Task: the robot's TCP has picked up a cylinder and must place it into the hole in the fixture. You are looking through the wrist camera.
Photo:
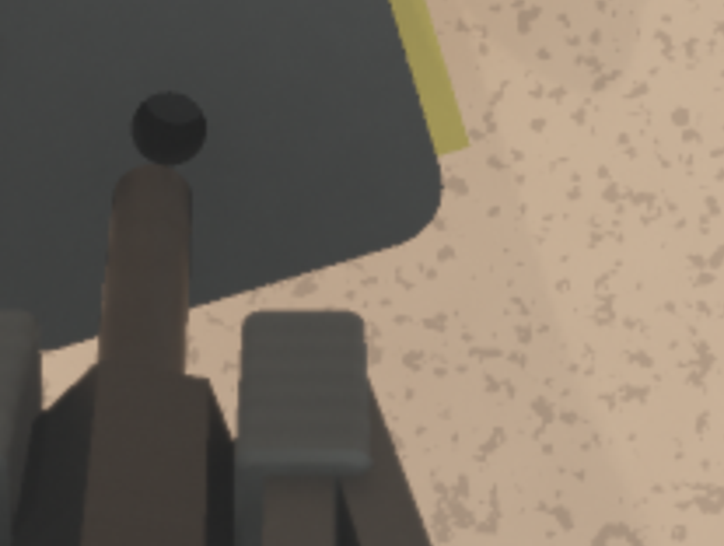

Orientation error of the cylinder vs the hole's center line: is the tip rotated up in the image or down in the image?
up

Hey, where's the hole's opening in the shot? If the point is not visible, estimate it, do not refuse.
x=168, y=128

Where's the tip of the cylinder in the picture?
x=152, y=198

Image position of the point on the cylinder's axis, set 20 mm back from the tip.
x=139, y=388

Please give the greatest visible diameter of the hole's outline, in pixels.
76

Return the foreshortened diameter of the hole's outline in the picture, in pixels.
73

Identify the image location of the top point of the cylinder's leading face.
x=151, y=164

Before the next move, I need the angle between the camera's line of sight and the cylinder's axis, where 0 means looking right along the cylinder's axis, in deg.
33.6

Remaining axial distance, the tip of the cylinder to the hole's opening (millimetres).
Can't tell exactly from nearly end-on: probably 11 to 28 mm. A look from the side would help.

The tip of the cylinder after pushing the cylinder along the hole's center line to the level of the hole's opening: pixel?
x=168, y=128
